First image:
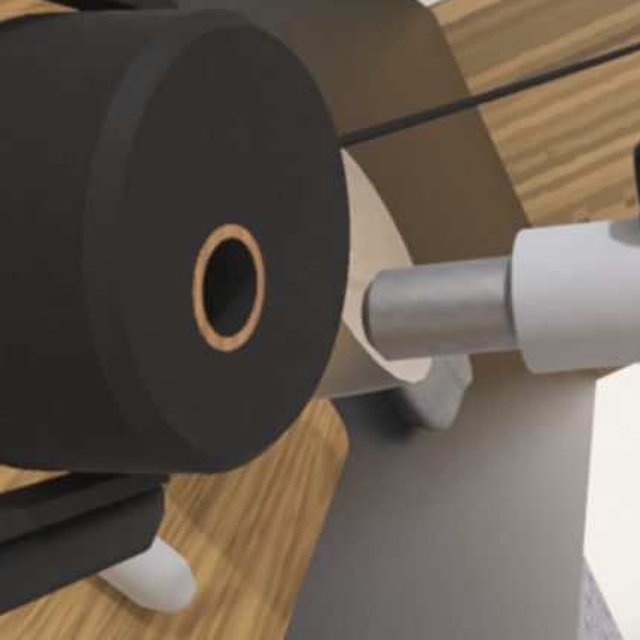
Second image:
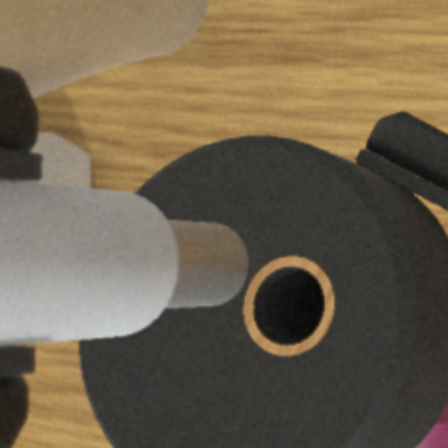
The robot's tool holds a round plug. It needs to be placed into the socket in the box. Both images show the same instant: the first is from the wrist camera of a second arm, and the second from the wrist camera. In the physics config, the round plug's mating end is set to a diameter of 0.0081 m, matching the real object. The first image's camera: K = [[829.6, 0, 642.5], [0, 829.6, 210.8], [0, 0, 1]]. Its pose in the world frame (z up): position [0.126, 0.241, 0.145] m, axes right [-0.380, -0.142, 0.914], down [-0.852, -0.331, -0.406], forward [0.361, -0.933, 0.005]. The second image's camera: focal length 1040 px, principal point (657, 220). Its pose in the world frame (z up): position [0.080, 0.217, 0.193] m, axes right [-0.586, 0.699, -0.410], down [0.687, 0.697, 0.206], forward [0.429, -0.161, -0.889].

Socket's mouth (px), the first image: (230, 287)
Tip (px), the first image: (374, 316)
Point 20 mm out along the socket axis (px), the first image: (457, 287)
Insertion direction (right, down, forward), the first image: [-1.00, 0.00, 0.07]
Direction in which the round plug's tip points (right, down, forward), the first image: [-0.99, 0.11, 0.08]
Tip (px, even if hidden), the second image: (219, 264)
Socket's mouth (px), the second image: (288, 305)
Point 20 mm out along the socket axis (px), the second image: (170, 292)
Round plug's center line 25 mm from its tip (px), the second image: (9, 262)
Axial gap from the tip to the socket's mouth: 12.0 mm
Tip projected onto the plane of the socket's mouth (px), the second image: (284, 275)
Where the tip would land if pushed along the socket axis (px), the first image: (244, 315)

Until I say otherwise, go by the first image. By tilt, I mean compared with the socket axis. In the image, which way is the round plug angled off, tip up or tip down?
Tip down

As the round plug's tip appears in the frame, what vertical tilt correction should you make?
Tip tilted up

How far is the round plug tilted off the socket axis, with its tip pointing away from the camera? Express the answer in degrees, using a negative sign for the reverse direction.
+1

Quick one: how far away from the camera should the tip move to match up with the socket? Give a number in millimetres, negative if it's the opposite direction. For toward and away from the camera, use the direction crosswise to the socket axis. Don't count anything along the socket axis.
-2.4

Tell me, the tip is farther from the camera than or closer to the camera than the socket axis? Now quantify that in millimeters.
Farther, 2.4 mm

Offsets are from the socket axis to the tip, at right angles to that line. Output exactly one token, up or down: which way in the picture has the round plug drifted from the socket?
down

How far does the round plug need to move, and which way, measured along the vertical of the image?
2.5 mm toward the top

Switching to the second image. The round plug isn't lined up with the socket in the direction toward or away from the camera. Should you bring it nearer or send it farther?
Nearer

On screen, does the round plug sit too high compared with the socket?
Yes

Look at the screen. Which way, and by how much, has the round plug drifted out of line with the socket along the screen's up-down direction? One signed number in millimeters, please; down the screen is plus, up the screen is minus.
-3.2 mm
